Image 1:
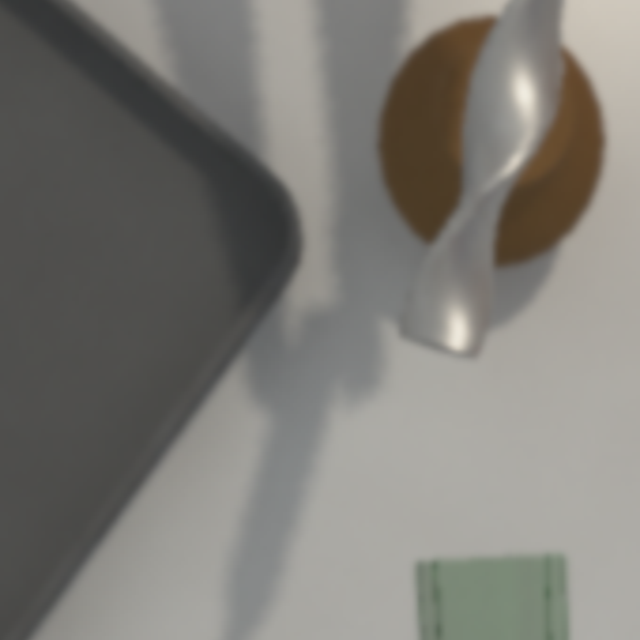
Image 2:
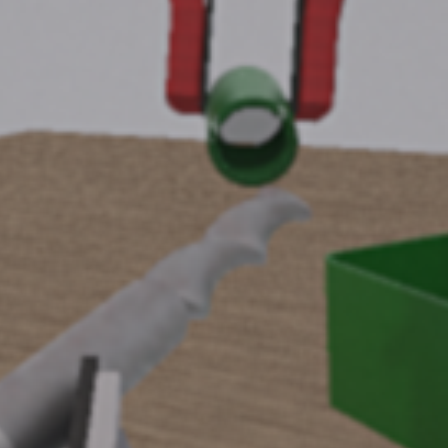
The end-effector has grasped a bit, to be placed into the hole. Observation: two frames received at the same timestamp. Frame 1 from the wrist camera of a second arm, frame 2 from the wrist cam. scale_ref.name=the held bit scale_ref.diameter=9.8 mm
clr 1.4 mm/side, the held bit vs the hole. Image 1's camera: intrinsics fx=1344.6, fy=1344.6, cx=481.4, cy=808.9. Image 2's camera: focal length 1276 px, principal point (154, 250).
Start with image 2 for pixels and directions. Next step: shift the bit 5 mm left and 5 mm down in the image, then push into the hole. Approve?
No. That move goes the wrong way. Swing the bit's rear end 20.6 deg right, pivoting on its leading end. Shift the bit 5 mm left and 5 mm up in the image. Then push it straight in.
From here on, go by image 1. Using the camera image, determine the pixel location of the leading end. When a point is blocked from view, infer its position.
(437, 347)
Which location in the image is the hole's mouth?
(490, 557)
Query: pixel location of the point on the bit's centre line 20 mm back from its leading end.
(492, 164)
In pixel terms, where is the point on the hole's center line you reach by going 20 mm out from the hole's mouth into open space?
(481, 368)
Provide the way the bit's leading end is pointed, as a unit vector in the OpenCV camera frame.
[-0.31, 0.94, 0.15]
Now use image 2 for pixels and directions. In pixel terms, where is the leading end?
(285, 204)
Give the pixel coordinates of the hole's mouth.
(252, 143)
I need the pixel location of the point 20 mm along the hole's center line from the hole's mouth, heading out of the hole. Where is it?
(257, 168)
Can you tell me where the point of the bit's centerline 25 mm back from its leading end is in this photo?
(234, 246)
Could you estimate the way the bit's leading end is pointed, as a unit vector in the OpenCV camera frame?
[0.39, -0.28, 0.88]
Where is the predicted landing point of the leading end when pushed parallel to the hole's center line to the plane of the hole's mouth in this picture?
(277, 171)
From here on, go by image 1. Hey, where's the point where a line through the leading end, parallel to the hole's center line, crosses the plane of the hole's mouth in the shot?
(448, 559)
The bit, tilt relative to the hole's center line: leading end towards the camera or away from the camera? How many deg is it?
1.5 deg towards
